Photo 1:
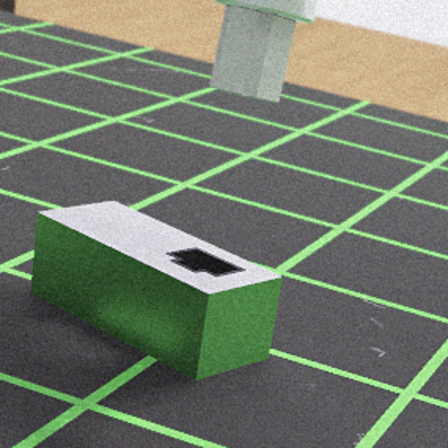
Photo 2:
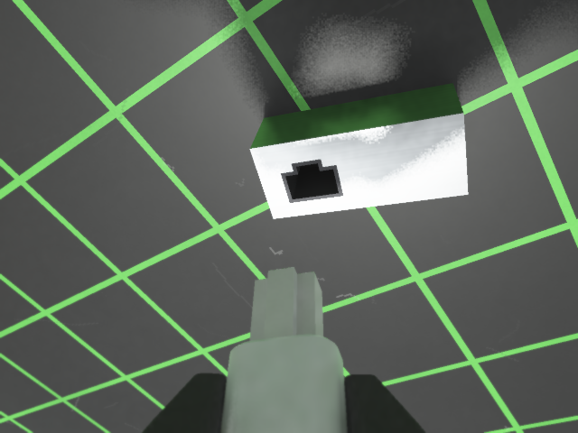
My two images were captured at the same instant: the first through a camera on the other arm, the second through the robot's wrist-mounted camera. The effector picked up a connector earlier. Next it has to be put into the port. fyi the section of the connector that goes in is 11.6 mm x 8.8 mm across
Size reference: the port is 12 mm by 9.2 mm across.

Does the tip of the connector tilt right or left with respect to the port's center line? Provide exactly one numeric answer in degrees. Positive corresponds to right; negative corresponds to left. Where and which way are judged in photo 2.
-8

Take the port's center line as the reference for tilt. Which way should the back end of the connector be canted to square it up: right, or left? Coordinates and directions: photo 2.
It should be canted left.

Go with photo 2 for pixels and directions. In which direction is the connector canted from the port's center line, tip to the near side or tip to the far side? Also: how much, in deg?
Near side, 8°

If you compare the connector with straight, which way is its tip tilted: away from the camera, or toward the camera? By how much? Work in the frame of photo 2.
Toward the camera, 8 degrees

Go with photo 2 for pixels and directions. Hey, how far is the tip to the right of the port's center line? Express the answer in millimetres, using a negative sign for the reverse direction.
-0.6

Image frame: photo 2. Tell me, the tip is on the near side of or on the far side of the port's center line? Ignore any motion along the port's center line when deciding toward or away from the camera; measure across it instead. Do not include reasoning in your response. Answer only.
Far side

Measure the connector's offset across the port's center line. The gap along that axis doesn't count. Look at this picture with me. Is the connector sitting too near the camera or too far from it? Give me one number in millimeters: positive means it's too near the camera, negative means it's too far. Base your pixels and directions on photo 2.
-2.4 mm

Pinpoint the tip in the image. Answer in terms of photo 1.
(243,95)

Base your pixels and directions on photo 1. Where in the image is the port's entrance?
(206,261)

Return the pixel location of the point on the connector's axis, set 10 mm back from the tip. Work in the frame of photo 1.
(255,40)

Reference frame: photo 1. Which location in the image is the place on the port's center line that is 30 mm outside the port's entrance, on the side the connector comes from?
(228,109)

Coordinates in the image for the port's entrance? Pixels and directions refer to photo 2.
(312,184)

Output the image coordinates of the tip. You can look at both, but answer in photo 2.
(288,285)

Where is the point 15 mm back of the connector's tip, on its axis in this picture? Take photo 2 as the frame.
(287,356)

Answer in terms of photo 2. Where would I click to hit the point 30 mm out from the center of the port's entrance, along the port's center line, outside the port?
(295,266)

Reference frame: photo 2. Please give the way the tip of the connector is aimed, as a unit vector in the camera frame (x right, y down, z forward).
[0.02, -0.71, 0.70]

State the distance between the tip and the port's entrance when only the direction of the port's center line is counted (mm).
32.9 mm

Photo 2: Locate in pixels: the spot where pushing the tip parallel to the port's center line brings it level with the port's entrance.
(308,192)

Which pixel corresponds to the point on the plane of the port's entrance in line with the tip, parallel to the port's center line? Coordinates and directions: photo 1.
(218,262)

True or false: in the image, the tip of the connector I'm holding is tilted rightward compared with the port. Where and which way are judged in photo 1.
False

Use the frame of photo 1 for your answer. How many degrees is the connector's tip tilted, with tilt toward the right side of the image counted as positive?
-3°

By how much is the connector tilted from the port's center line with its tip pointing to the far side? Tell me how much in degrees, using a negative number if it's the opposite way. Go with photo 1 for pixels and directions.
-11

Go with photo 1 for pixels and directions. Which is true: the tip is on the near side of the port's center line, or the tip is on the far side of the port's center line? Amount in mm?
Far side, 0.5 mm
